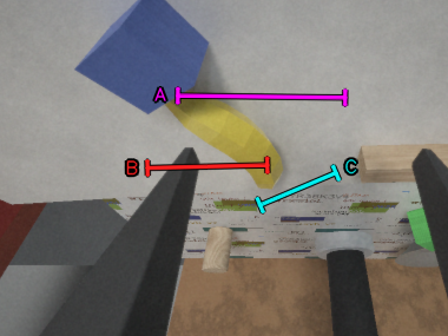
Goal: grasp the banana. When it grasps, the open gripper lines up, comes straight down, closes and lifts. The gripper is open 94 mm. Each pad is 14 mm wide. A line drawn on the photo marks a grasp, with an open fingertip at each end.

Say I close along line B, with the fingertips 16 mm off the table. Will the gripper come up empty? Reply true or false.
true
